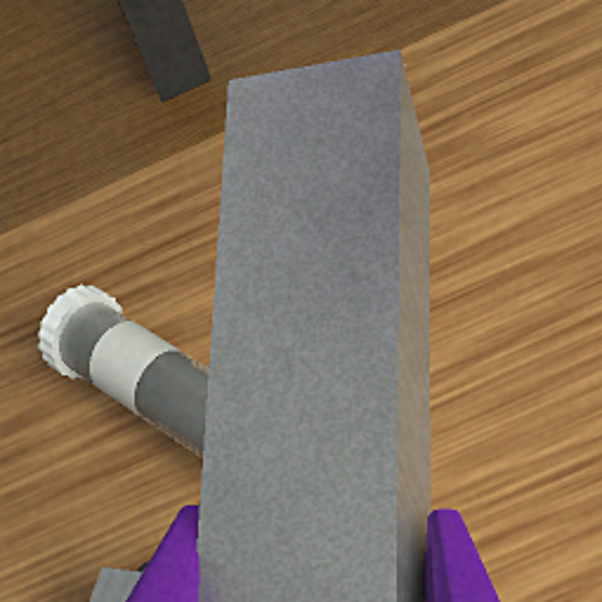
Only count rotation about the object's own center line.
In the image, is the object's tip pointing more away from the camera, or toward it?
away
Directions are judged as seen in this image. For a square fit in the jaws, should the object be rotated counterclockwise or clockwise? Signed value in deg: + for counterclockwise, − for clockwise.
-13
